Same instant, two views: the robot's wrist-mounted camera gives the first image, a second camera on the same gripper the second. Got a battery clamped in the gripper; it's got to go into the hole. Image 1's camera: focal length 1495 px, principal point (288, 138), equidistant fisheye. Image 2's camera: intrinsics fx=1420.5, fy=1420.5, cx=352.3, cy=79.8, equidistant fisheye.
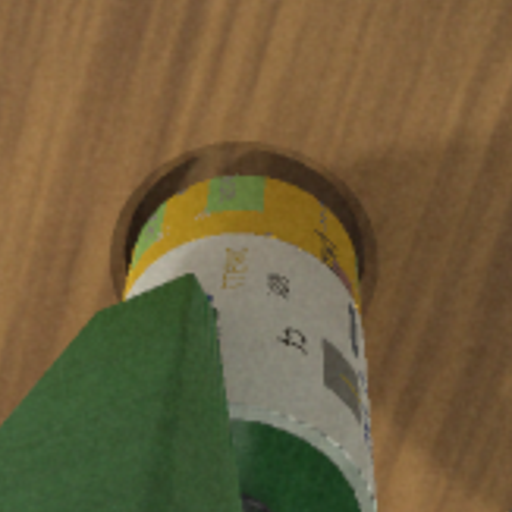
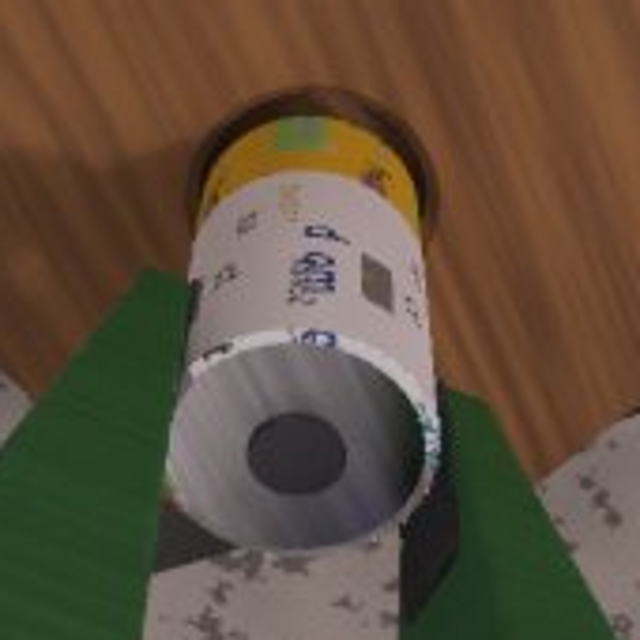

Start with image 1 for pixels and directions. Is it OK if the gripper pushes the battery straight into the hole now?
Yes. It's lined up and straight, so slide it straight in.
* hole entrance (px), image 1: (243, 266)
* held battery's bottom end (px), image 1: (244, 278)
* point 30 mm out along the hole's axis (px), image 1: (235, 370)
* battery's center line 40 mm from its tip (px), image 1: (233, 428)
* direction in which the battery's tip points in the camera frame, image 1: [0.01, -0.37, 0.93]
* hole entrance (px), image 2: (312, 204)
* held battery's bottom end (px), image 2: (309, 214)
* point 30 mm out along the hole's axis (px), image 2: (307, 301)
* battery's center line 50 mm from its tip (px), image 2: (299, 398)
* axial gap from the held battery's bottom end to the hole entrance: 3.6 mm
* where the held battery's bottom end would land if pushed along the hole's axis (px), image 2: (310, 204)
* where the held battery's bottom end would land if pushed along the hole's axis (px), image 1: (245, 267)

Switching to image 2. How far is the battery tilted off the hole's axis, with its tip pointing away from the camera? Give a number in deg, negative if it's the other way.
-0.1

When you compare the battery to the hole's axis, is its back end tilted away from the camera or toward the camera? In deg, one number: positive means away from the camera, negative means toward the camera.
0.1
